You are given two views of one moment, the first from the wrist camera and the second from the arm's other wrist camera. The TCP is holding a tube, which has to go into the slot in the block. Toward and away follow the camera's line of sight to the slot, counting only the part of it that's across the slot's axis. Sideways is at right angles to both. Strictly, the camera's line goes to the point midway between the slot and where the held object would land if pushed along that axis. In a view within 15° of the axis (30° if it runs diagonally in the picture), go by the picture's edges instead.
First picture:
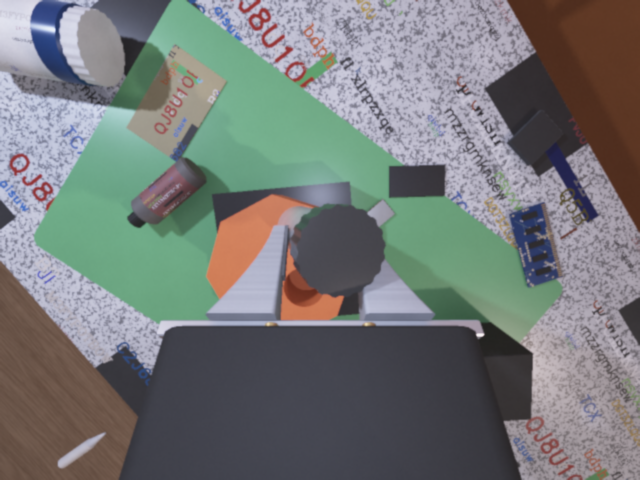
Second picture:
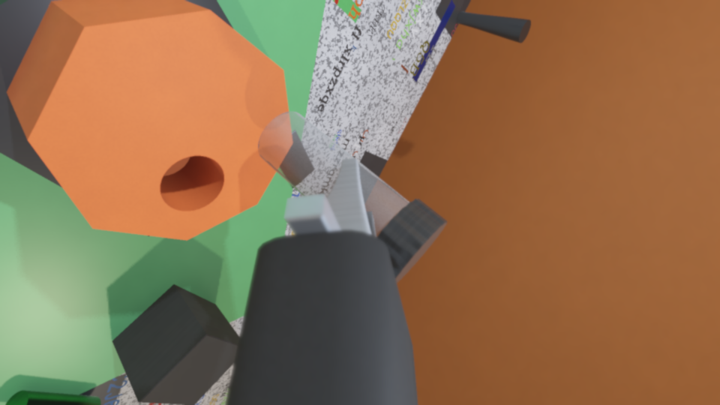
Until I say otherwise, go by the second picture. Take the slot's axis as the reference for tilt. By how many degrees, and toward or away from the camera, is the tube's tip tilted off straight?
14.5 degrees, toward the camera.
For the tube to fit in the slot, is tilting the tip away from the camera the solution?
Yes
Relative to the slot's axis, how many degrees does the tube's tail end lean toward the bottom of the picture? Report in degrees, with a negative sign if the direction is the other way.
3.5
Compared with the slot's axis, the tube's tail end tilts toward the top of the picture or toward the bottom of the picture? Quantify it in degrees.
3.5° down
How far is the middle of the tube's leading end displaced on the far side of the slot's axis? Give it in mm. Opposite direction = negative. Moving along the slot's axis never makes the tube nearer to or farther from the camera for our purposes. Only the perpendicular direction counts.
8
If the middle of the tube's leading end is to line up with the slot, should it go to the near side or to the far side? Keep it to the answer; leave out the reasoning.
Near side
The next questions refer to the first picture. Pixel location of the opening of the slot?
(304, 287)
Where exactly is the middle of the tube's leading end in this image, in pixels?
(298, 227)
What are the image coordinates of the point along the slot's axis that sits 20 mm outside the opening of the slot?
(302, 296)
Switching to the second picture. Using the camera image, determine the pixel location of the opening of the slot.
(194, 184)
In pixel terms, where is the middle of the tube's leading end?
(280, 136)
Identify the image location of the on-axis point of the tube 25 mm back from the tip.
(316, 166)
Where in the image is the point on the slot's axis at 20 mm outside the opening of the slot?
(214, 205)
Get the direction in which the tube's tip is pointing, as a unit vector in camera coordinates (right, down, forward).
[-0.72, -0.62, 0.31]
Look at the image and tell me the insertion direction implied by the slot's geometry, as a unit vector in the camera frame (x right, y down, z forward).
[-0.70, -0.48, 0.52]
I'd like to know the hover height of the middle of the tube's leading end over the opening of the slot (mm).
13
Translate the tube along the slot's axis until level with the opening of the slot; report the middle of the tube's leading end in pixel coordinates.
(265, 126)
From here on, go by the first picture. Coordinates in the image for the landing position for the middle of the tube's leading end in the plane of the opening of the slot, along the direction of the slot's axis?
(300, 225)
